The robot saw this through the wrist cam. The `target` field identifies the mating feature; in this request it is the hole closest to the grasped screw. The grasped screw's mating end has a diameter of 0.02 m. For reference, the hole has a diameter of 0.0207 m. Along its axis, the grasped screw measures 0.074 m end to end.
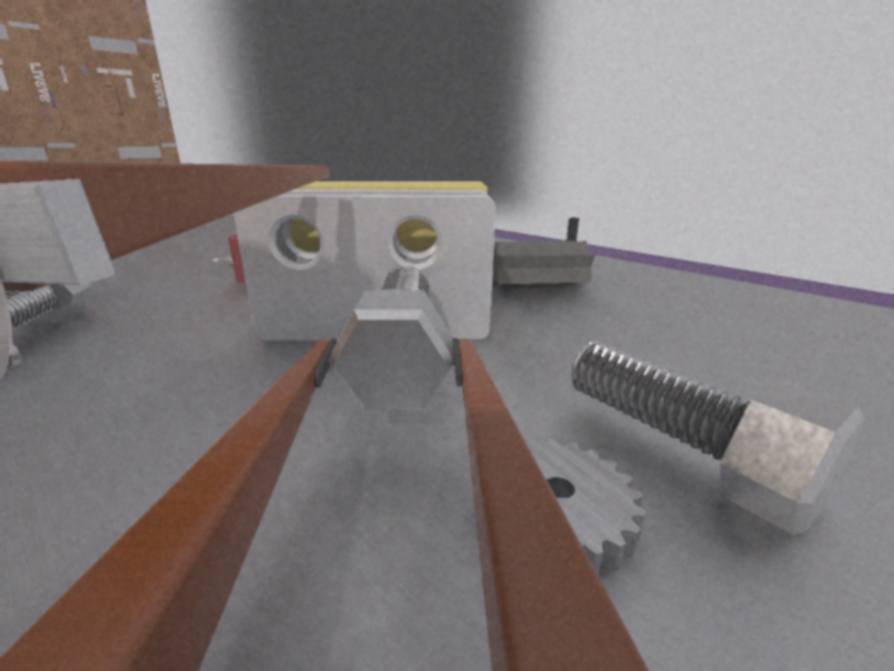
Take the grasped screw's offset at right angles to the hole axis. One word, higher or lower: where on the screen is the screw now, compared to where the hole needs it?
lower

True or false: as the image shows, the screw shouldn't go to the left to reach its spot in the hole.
True

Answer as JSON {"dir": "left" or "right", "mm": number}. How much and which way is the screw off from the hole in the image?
{"dir": "left", "mm": 3.3}
